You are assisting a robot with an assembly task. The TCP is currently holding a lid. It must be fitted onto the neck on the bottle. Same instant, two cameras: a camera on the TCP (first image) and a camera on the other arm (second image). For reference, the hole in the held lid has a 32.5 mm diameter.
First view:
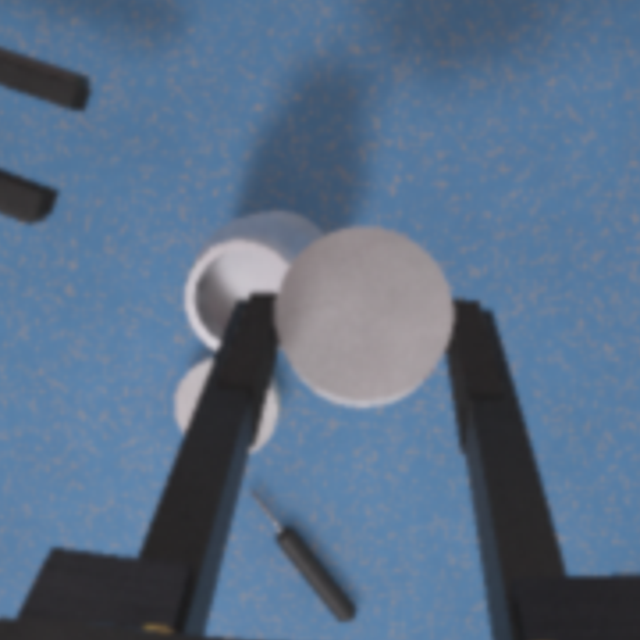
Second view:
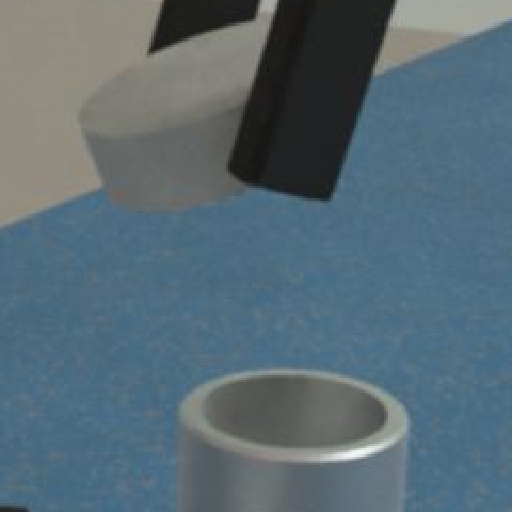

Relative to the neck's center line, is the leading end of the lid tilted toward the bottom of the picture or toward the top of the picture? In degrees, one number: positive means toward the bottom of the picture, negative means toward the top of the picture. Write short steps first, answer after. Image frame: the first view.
Leading end at [363, 323]
10 mm back along its center line: [364, 314]
If it were straight, that would be at [363, 331]
The difference has a component of 16.8 px toward the top of the picture
At about 4.71 px/mm, that's 16.8 / 4.71 = 3.6 mm
Its back end leans asin(3.6 / 10) = 21° that way, so its leading end points toward the bottom of the picture
So: 21
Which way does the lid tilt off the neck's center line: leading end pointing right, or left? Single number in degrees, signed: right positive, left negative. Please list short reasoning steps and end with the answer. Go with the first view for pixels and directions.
Leading end at [363, 323]
10 mm back along its center line: [364, 314]
If it were straight, that would be at [363, 331]
The difference has a component of 0.7 px right
At about 4.75 px/mm, that's 0.7 / 4.75 = 0.1 mm
Its back end leans asin(0.1 / 10) = 1° that way, so its leading end points left
So: -1
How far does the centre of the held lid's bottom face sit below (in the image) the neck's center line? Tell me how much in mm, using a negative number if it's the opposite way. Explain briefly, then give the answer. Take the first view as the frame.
Leading end at [363, 323], neck at [242, 299]
Gap along the axis ≈ 28.2 mm
Pushed straight on, it lands at [364, 306]
Its miss has a component of 5.9 px toward the bottom of the picture
Scale that way ≈ 3.88 px/mm
Offset = 5.9 / 3.88 = 1.5 mm
So: 1.5
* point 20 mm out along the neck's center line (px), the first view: [229, 310]
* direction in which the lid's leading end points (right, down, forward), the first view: [0.03, 0.33, 0.94]
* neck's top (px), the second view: [293, 409]
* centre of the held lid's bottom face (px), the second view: [225, 150]
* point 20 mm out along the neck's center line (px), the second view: [299, 270]
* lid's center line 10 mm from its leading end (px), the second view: [203, 89]
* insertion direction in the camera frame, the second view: [0.01, 0.93, 0.36]
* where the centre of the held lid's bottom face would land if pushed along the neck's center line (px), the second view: [220, 331]
